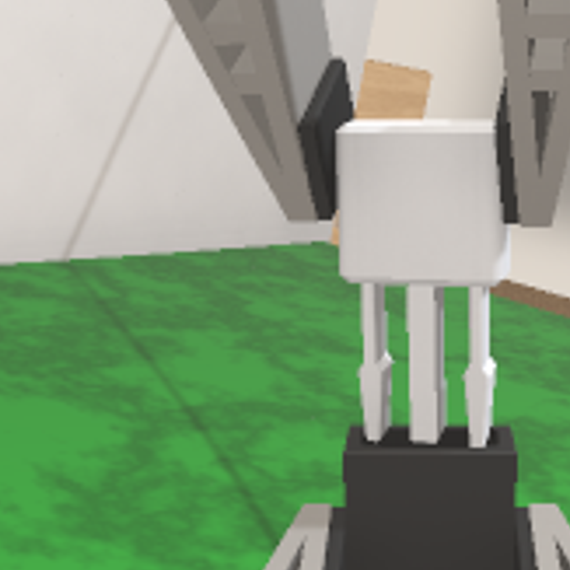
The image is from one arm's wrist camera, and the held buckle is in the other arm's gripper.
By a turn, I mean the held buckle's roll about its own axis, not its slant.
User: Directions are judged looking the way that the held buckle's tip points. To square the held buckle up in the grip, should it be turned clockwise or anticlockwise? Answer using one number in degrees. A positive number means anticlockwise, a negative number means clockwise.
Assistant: 0
